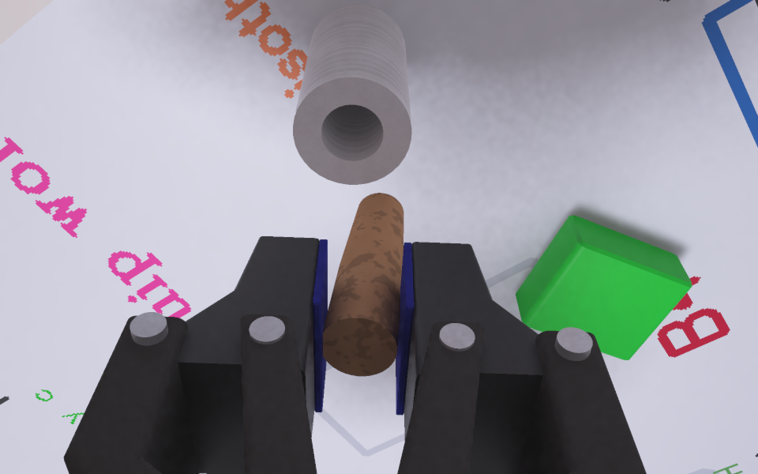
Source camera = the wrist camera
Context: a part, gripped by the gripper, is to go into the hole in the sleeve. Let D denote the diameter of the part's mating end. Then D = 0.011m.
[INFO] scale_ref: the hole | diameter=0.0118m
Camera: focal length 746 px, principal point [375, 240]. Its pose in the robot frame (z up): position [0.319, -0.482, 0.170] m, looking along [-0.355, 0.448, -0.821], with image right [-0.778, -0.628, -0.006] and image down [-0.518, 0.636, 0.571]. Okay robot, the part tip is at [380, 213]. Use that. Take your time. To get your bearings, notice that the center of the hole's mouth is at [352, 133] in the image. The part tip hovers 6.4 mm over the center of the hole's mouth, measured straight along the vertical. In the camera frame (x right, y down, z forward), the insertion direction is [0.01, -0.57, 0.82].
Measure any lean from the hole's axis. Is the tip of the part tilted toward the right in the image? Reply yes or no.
yes
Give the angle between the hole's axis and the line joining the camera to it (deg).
27°
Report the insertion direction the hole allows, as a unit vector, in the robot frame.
[0.00, 0.00, -1.00]
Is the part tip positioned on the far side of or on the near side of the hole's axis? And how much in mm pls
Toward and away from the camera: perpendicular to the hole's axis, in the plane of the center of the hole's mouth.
far side, 14 mm
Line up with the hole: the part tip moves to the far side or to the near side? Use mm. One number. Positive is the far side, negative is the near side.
-14
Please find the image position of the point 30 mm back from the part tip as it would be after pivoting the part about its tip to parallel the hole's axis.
[380, 314]
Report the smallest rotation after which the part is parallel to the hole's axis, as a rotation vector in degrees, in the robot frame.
[2, -4, 0]
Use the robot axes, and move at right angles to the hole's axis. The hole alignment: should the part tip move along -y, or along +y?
-y
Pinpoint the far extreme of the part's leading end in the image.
[379, 232]
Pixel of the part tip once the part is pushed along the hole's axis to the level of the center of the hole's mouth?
[380, 195]
